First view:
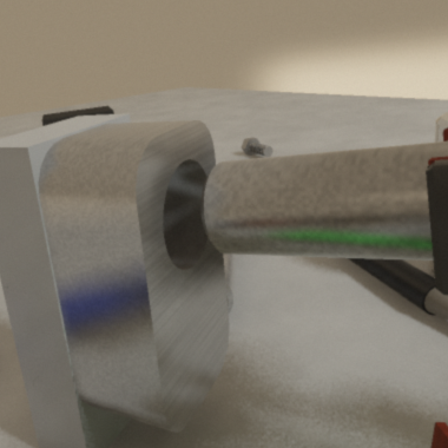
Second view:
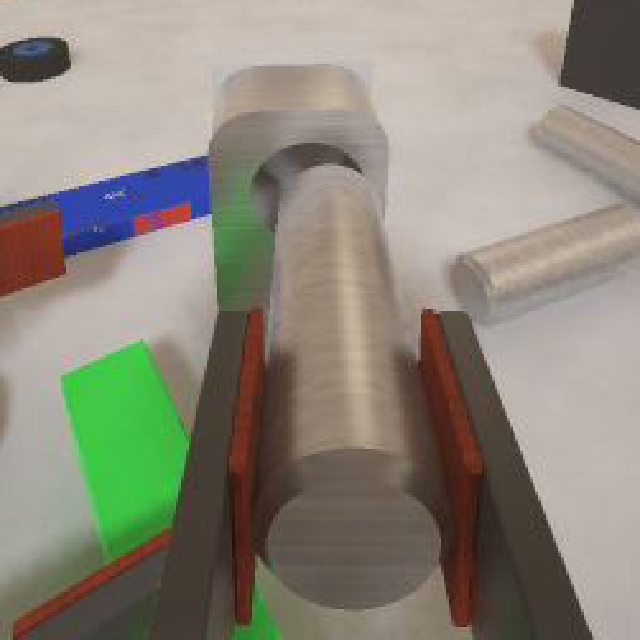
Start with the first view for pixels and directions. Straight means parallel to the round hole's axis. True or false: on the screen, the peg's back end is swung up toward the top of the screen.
True

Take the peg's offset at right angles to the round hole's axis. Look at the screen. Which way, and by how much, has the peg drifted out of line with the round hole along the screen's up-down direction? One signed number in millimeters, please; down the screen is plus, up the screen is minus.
-2.2 mm

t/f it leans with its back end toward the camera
true

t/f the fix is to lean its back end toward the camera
false

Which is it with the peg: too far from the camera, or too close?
Too far from the camera, 3.8 mm.
